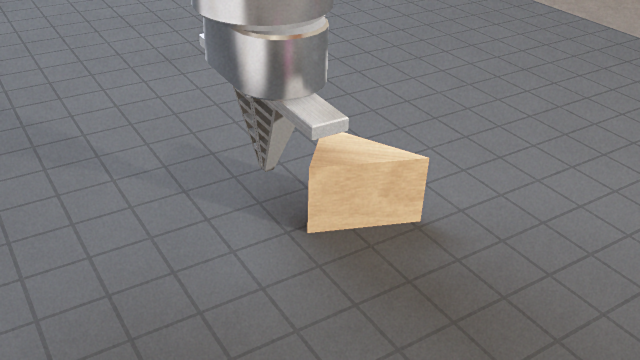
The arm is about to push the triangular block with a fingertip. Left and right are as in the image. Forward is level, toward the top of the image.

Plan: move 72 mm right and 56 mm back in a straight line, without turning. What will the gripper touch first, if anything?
The triangular block
